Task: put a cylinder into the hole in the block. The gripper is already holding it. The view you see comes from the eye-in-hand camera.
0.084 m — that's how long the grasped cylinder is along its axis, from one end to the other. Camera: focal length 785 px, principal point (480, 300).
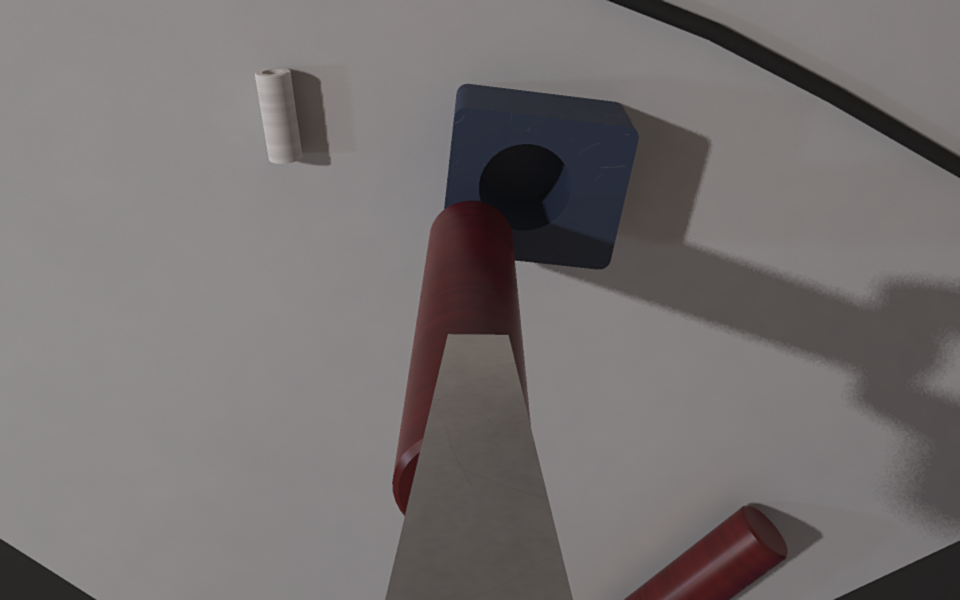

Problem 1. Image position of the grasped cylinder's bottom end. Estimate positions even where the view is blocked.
(471, 238)

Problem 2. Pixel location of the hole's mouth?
(524, 188)

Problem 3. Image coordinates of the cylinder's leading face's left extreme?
(433, 240)

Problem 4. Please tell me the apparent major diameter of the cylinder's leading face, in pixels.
75 px

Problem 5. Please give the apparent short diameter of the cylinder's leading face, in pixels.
69 px

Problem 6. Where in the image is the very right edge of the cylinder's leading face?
(508, 236)

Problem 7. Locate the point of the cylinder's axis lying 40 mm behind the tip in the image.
(468, 325)

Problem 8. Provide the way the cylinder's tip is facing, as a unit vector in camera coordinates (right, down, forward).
[0.00, -0.45, 0.89]

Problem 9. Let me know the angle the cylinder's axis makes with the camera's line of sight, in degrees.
23°

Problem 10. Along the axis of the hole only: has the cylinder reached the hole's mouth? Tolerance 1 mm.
Yes

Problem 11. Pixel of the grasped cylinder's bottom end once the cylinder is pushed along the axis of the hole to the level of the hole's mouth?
(471, 237)

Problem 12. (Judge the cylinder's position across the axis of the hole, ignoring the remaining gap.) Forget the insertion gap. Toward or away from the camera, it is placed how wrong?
Too far away from the camera

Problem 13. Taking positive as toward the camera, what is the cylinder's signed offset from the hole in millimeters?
-11.0 mm

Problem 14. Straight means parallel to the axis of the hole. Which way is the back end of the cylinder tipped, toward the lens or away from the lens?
Toward the lens

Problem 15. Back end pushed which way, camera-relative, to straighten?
Away from the camera.

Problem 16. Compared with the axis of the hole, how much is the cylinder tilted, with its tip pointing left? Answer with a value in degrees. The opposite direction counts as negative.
0

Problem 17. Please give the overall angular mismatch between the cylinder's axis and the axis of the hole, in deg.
3°
